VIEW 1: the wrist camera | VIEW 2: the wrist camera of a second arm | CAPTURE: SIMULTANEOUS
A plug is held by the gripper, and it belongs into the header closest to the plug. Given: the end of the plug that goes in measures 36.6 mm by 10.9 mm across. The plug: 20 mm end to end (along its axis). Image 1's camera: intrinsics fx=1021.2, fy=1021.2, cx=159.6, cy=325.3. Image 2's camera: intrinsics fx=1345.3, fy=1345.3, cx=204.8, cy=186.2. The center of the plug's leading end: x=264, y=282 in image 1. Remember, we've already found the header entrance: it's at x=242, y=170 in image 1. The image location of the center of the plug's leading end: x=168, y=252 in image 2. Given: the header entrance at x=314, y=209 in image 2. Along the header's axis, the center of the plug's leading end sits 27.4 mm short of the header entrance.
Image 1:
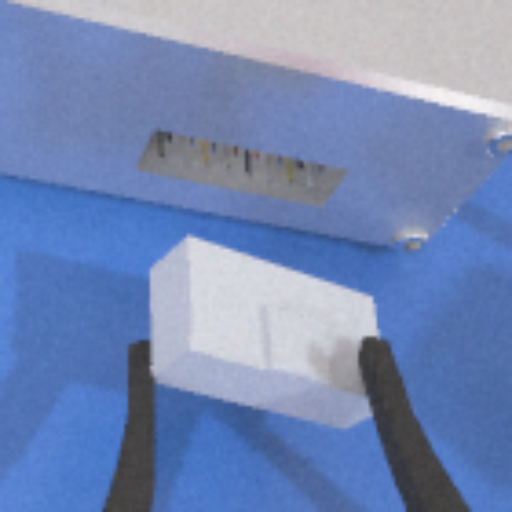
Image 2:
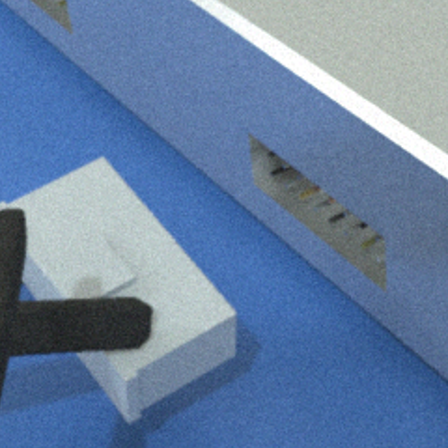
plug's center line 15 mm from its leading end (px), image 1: x=271, y=365

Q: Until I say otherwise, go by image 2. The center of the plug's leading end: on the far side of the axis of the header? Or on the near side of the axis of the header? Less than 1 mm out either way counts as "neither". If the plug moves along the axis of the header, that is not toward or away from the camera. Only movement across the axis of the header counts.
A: near side

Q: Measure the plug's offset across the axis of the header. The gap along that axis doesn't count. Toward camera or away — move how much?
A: 3.6 mm away from the camera.
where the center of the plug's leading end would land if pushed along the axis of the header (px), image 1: x=253, y=150
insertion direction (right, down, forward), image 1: [-0.02, -0.86, 0.51]

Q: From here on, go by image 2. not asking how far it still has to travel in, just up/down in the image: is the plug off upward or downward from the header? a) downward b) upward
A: b
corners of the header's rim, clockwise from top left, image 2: x=248, y=131, x=384, y=238, x=386, y=293, x=253, y=183
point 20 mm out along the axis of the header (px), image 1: x=249, y=263

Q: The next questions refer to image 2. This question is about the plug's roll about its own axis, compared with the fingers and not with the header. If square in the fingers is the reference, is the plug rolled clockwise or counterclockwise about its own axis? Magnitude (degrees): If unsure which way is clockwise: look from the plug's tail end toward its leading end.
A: clockwise, 32 deg
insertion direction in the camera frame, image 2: [0.83, -0.40, 0.37]
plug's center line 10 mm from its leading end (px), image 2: x=113, y=282
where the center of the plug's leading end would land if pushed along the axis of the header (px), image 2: x=311, y=181

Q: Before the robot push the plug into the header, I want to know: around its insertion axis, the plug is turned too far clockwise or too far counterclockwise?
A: Too far clockwise

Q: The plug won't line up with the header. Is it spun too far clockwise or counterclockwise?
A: It's spun 13° too far clockwise.
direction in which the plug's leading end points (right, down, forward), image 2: [0.82, -0.43, 0.37]
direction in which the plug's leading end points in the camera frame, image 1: [-0.02, -0.88, 0.48]

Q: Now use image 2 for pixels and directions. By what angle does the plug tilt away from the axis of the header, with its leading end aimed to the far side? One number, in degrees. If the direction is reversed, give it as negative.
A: -1
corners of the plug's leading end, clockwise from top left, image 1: x=149, y=267, x=188, y=234, x=372, y=295, x=329, y=323
